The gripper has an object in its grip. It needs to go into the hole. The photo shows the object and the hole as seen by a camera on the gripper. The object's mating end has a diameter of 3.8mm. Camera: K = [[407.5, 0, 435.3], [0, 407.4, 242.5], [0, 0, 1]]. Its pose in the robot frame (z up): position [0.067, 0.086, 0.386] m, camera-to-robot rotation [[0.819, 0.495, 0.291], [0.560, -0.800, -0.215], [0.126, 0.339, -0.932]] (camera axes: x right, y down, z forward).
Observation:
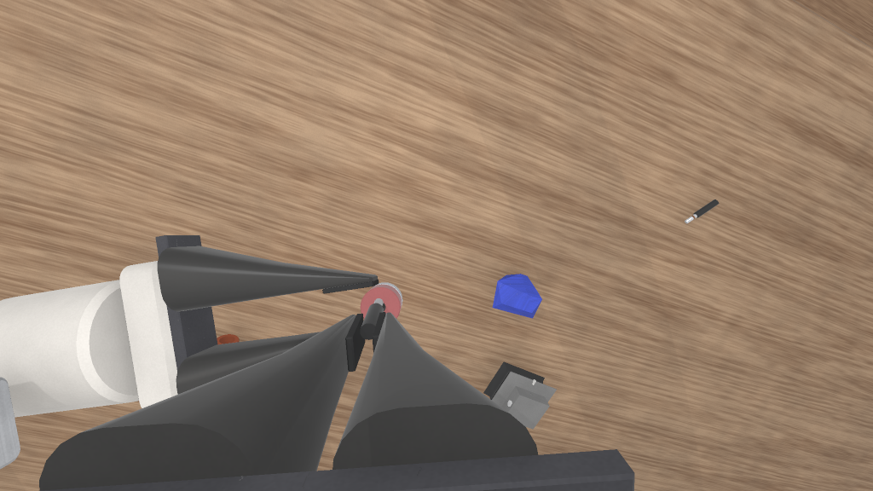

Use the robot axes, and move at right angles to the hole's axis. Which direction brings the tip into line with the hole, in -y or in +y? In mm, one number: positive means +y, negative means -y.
-1.4

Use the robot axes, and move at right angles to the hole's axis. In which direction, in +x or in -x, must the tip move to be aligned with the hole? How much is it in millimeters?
+x, 1.6 mm

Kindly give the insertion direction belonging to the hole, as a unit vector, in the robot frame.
[0.26, -0.24, -0.94]

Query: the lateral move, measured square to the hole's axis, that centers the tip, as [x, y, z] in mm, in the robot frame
[1.6, -1.4, 0.8]

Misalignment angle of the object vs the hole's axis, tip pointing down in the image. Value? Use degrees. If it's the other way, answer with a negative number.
-8.3

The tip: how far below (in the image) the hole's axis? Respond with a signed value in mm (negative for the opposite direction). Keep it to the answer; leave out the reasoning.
-2.2

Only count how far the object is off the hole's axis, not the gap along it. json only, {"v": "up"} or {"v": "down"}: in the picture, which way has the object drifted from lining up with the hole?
{"v": "up"}

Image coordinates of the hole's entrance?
(380,307)

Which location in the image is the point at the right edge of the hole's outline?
(385,307)

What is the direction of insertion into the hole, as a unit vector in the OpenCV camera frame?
[-0.04, 0.00, 1.00]

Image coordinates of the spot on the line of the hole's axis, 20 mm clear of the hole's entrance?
(375,315)

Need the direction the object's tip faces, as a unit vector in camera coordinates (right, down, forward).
[-0.04, -0.14, 0.99]

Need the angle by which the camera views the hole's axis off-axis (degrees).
10.4°

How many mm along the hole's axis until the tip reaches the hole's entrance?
Hard to tell from nearly end-on: roughly 0 to 12 mm. A side view would help.

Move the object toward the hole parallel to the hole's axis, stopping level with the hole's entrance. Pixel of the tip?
(378,302)
